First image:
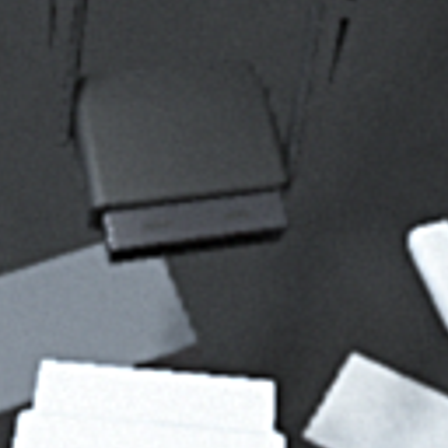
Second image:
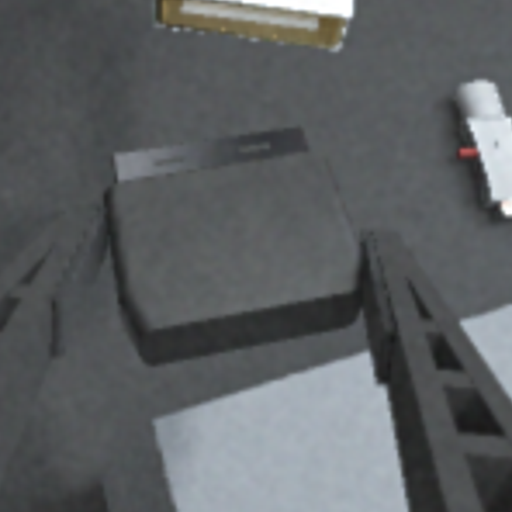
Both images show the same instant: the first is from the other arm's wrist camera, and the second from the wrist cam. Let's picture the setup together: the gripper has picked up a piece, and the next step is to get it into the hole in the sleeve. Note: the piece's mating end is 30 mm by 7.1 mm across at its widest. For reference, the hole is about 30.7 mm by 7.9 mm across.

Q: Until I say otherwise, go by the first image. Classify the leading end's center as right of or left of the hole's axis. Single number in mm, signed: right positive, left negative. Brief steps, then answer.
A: Leading end at (198, 245), hole at (156, 389)
Gap along the axis ≈ 26.9 mm
Pushed straight in, it lands at (186, 391)
Its miss has a component of 30.3 px right
Scale that way ≈ 6.64 px/mm
Offset = 30.3 / 6.64 = 4.6 mm
=> 4.6
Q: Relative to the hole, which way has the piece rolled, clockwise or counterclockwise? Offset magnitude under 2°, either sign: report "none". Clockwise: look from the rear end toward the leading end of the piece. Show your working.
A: Across its leading end, its midline runs from (109, 258) to (284, 234)
Matched to the hole, that would run from (109, 260) to (286, 232)
So it's rolled about 4° counterclockwise
=> counterclockwise
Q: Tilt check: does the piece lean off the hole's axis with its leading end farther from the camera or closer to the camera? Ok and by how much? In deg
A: farther, 15°
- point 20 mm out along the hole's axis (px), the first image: (167, 278)
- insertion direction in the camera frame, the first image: [-0.08, 0.85, -0.52]
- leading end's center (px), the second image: (208, 154)
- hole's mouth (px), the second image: (250, 20)
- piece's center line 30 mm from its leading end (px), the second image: (251, 320)
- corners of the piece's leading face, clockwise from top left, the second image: (111, 153), (301, 125), (298, 154), (114, 183)
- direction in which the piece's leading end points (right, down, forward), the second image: [-0.24, -0.68, 0.70]
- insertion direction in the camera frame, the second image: [0.07, -0.83, 0.55]
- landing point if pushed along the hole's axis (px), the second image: (224, 16)
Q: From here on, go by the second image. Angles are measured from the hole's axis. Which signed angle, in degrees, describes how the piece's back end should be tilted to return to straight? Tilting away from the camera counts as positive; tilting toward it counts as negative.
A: +14°
